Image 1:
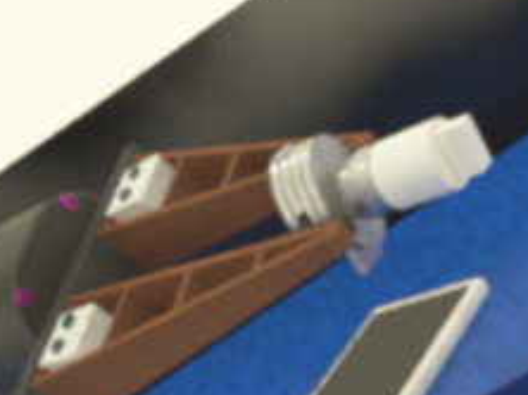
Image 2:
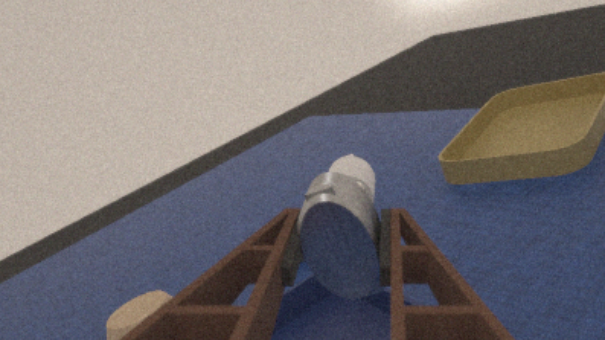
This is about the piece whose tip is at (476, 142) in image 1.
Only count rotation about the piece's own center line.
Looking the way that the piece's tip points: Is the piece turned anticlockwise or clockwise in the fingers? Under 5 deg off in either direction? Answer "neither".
anticlockwise
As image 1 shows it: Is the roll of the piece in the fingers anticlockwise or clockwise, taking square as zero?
clockwise
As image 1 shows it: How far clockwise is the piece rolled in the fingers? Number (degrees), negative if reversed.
19
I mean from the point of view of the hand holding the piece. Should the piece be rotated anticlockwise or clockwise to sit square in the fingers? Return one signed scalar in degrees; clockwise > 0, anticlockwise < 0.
19
